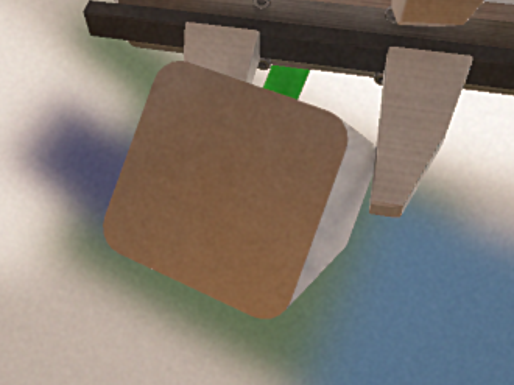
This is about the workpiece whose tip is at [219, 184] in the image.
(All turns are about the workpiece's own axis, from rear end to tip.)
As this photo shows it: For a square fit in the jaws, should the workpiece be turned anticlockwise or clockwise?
anticlockwise
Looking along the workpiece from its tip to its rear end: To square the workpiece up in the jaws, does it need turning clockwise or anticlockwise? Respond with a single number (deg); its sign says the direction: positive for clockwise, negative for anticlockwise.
-12
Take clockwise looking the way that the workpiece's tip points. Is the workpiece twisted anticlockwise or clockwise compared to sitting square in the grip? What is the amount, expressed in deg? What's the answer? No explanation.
12 degrees anticlockwise
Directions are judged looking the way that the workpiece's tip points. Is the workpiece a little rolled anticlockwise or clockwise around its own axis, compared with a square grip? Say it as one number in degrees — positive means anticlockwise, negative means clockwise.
12
